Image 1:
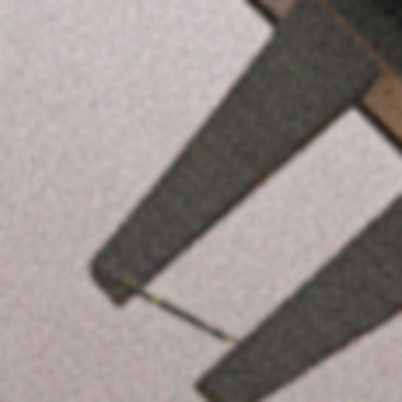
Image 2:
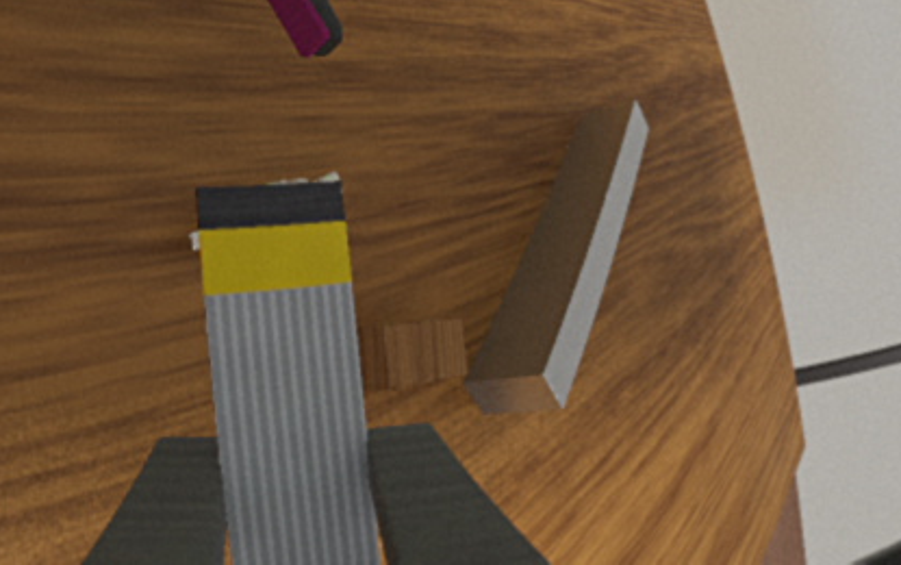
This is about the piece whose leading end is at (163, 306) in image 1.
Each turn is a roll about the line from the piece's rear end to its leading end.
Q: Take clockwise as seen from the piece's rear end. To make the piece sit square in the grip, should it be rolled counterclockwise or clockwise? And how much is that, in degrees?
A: Counterclockwise, 18 degrees
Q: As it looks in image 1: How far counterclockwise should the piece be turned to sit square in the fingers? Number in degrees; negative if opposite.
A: -18
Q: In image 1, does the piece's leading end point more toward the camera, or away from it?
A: Toward
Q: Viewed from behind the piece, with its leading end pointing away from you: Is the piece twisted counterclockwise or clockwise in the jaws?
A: Clockwise
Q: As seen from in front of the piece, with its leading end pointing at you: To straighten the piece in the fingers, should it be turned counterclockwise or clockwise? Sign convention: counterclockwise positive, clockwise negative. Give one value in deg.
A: -18
